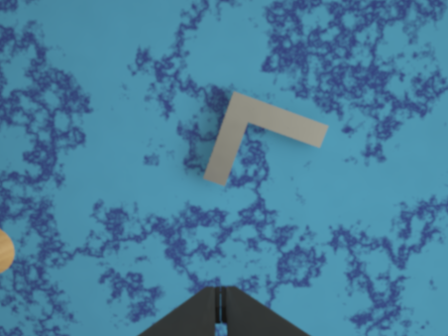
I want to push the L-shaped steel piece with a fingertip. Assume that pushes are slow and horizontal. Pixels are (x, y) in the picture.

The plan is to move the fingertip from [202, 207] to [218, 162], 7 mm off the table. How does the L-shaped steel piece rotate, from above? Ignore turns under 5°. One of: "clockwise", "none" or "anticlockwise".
clockwise

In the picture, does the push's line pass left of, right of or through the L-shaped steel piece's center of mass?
Left of it

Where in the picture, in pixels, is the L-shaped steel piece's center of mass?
[255, 132]
